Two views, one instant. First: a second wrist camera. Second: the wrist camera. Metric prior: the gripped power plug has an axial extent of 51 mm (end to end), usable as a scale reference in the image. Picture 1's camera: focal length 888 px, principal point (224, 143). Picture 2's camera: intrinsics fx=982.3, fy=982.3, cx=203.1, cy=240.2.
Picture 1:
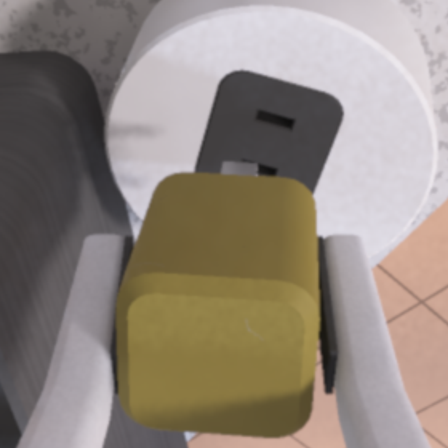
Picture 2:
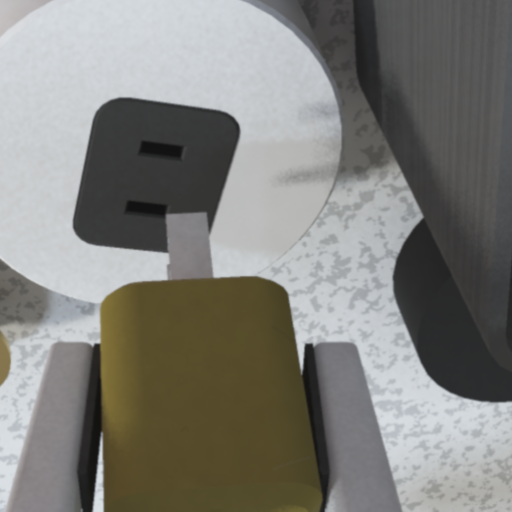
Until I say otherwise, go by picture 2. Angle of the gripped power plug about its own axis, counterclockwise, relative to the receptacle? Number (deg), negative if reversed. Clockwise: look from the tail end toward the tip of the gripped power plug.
14

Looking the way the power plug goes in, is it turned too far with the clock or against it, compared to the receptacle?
Against it

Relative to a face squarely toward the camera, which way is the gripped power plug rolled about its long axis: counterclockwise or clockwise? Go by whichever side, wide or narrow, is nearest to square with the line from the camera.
clockwise

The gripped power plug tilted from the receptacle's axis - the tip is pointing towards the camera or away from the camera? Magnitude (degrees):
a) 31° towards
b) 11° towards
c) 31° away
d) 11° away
b

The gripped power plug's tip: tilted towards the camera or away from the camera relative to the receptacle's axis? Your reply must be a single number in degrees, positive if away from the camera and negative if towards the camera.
-11

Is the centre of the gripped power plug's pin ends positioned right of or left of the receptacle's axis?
right

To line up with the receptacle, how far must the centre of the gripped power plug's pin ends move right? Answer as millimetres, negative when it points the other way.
-3

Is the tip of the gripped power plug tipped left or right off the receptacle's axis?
right

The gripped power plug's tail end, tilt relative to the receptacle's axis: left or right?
left
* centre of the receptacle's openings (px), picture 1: (266, 145)
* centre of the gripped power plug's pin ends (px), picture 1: (239, 195)
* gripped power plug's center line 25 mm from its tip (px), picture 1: (229, 266)
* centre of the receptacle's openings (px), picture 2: (154, 180)
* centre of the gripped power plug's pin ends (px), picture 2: (185, 240)
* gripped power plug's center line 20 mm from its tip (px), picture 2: (195, 344)
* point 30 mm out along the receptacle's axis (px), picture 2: (172, 297)
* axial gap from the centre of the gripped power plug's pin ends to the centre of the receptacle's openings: 17 mm
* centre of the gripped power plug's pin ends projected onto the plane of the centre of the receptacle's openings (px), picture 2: (174, 179)
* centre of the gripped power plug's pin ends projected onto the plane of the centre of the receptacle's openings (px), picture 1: (248, 144)

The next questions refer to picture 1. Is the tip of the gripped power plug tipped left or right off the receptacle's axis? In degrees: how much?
1° left
